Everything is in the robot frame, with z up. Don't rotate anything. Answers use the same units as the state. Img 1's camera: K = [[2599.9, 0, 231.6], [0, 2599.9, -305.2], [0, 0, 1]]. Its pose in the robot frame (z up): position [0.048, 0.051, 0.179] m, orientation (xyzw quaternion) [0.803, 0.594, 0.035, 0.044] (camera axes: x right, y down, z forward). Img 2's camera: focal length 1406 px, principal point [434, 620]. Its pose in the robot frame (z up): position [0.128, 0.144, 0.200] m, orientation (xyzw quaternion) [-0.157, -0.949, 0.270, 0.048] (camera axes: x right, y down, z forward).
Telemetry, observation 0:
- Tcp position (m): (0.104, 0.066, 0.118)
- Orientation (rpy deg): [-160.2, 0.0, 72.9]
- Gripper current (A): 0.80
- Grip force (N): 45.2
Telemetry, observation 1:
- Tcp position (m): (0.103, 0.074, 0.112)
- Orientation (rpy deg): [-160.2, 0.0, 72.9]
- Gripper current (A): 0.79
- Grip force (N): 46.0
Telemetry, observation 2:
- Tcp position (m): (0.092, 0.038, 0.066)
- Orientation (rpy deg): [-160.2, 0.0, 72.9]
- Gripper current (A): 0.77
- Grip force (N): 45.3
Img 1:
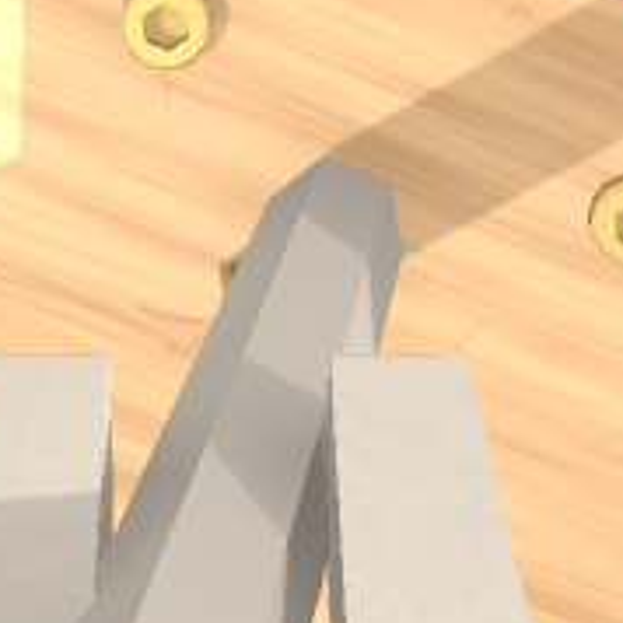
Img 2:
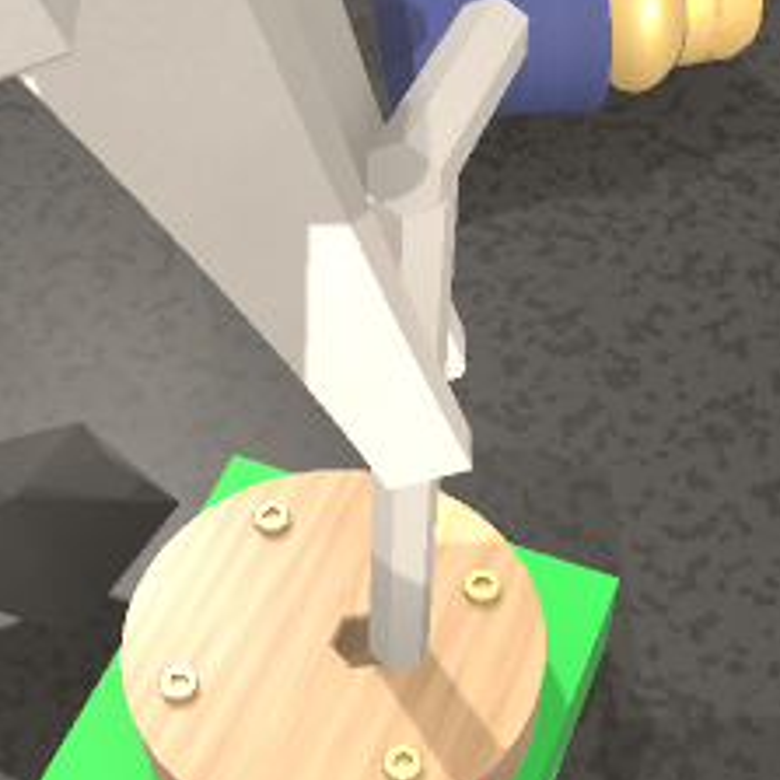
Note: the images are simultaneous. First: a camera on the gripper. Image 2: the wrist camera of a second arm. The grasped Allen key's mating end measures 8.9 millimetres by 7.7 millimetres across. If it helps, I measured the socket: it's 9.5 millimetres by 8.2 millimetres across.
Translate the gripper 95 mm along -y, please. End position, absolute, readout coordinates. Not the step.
(0.092, -0.057, 0.066)
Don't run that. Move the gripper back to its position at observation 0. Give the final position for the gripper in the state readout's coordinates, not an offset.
(0.104, 0.066, 0.118)
